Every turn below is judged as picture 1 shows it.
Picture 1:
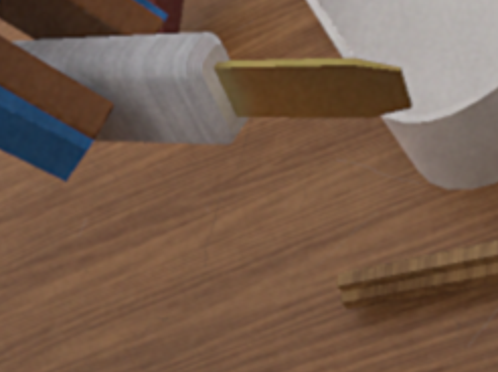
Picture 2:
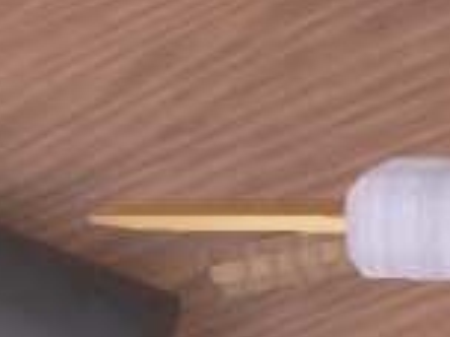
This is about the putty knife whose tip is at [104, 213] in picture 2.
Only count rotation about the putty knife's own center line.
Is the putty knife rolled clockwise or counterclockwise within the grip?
Clockwise
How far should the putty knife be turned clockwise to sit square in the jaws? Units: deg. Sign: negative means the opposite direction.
-8.3
